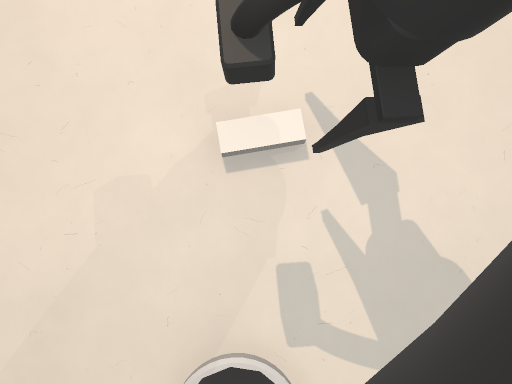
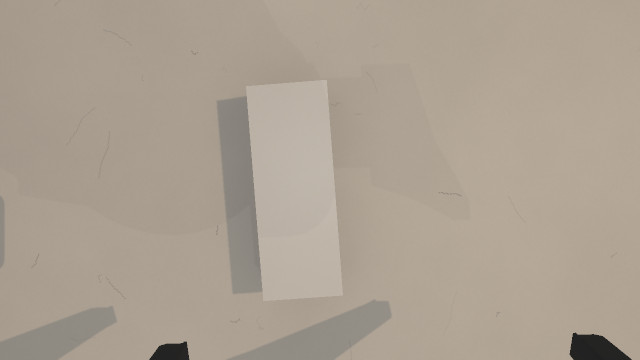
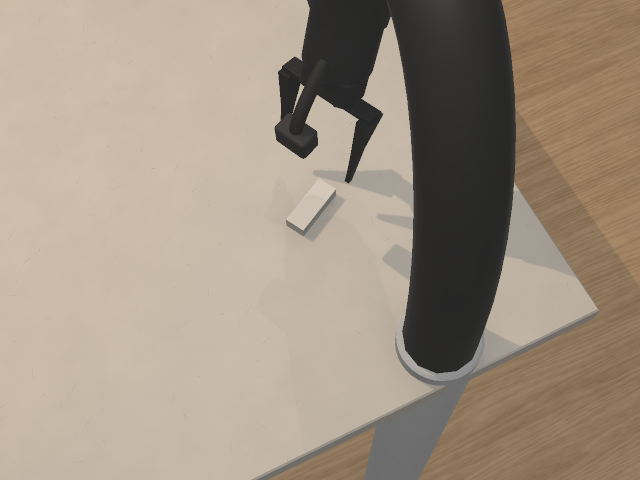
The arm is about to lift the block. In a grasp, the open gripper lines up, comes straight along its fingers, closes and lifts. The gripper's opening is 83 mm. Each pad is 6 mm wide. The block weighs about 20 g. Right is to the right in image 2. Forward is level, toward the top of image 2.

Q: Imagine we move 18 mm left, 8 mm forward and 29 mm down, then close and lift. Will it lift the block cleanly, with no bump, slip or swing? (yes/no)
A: no

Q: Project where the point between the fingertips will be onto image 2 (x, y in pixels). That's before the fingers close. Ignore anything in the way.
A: (302, 276)

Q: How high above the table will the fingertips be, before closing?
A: 18 mm

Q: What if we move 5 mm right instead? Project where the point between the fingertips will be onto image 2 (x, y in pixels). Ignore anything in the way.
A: (400, 347)

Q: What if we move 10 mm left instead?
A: (332, 348)

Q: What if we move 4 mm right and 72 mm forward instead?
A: (399, 13)

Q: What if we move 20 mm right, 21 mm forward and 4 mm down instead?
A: (467, 247)

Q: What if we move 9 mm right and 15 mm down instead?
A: (409, 323)
